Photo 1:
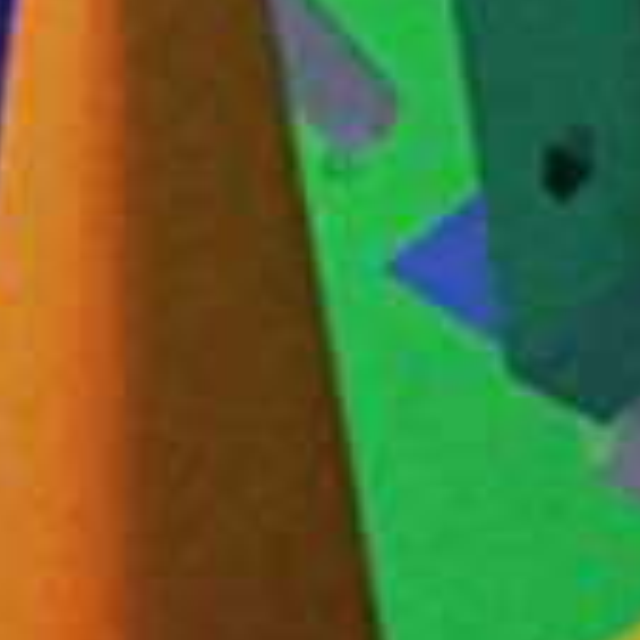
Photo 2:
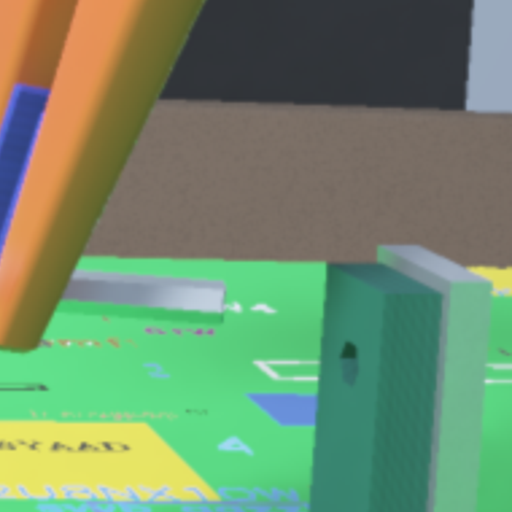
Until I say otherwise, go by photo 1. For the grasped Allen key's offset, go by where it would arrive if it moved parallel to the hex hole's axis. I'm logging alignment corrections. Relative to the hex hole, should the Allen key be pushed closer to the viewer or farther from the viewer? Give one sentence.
It should be pushed farther from the viewer.
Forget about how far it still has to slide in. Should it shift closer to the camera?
No
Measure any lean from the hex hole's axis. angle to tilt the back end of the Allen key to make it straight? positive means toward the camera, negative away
-12°
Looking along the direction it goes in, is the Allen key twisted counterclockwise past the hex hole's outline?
No.
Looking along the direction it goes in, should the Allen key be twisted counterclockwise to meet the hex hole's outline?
Yes.
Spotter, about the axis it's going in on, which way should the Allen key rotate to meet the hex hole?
Counterclockwise
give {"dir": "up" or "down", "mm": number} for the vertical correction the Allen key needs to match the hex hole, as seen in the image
{"dir": "up", "mm": 4.3}
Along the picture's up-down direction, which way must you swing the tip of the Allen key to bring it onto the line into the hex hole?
Upward
